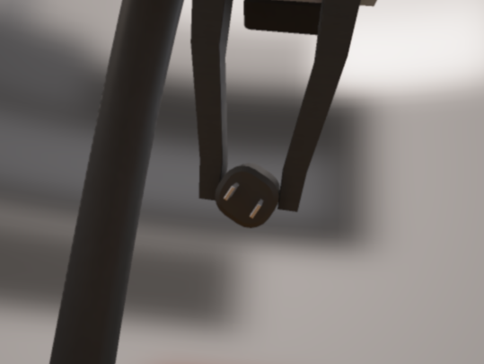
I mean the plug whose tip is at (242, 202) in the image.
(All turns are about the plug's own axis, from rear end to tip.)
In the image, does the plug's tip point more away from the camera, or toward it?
Toward
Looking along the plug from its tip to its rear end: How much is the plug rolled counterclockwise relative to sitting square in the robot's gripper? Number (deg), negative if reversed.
-27
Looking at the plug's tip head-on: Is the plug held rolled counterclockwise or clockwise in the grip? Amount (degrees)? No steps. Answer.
Clockwise, 27°
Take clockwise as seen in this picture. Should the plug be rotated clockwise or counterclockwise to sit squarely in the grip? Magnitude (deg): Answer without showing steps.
Counterclockwise, 27°
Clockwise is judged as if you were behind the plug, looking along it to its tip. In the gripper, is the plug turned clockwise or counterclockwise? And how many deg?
Counterclockwise, 27°
